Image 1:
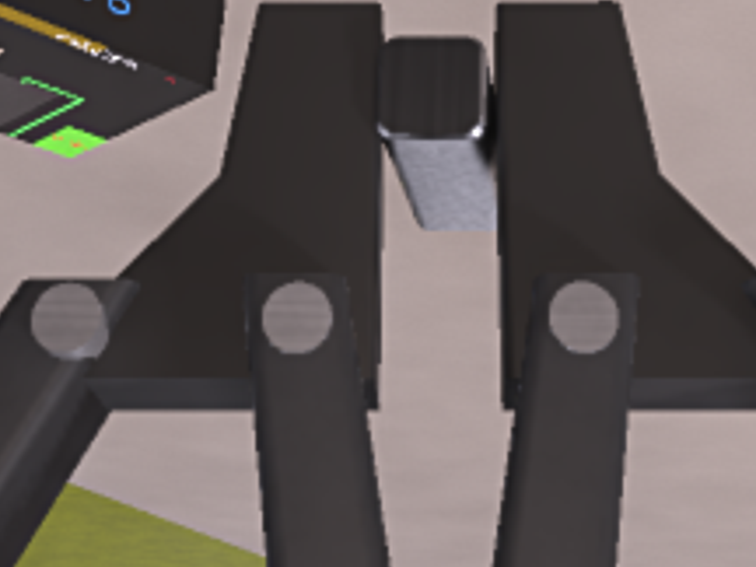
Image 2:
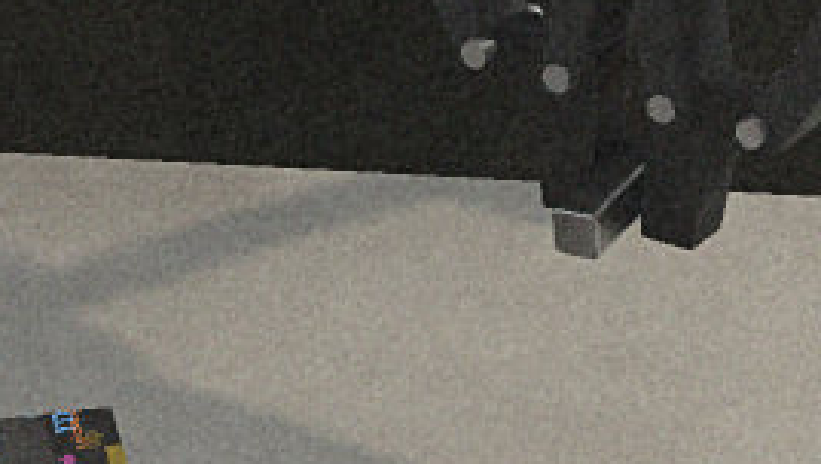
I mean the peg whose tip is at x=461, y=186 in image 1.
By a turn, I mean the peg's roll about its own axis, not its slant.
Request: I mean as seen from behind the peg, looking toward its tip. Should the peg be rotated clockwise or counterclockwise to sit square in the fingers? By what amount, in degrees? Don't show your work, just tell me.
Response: 2.3° counterclockwise
